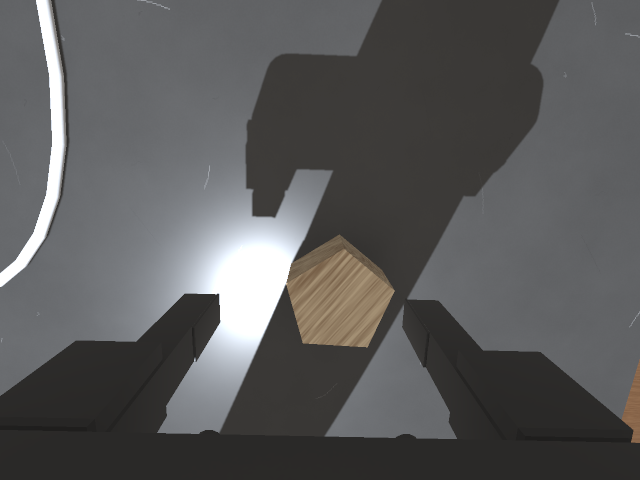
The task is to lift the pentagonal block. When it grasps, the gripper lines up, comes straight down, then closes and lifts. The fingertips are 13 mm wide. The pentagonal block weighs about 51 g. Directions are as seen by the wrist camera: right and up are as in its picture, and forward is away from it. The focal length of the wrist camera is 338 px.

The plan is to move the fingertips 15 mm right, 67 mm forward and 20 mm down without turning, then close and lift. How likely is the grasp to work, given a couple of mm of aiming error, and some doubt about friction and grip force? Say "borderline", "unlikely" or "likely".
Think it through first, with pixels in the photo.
Open fingertips: (277, 318) and (401, 321)
Their height above the table: 17 mm
Way in: clear.
The fingers overlap it by 21 mm from their tips.
Width at the pads: 43 mm
Once gripped, the pads press on it about 20° from head-on.
Weight: about 51 g
Center of mass: (337, 291), 21 mm horizontally from the middle of where it's gripped
The pads can hold that.
Answer: likely

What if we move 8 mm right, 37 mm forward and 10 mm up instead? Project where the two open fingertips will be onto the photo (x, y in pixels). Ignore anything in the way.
(255, 274) and (400, 278)

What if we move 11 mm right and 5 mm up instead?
(245, 295) and (429, 300)

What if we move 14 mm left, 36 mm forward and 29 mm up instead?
(213, 239) and (360, 244)

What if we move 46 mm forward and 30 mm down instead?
(244, 344) and (383, 348)
